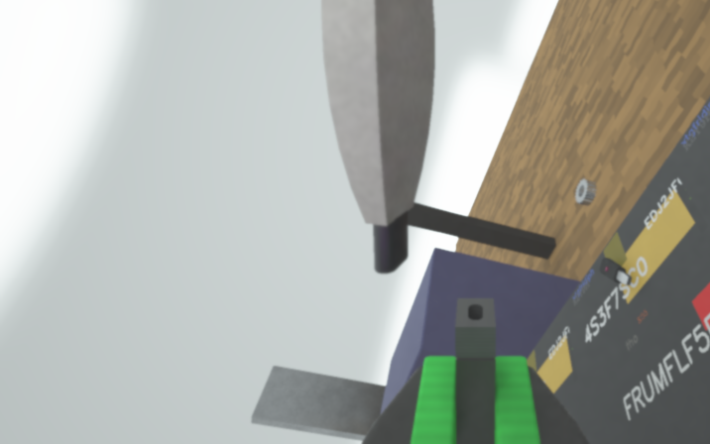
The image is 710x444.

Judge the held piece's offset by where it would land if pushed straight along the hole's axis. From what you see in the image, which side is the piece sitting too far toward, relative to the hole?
The left
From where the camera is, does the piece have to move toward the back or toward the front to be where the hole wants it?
back
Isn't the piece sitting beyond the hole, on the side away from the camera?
No
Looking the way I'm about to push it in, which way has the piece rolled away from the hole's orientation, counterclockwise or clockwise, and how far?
Clockwise, 15°.
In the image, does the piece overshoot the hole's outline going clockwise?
Yes.
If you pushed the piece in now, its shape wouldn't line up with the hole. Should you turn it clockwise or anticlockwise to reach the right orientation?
Turn it anticlockwise.
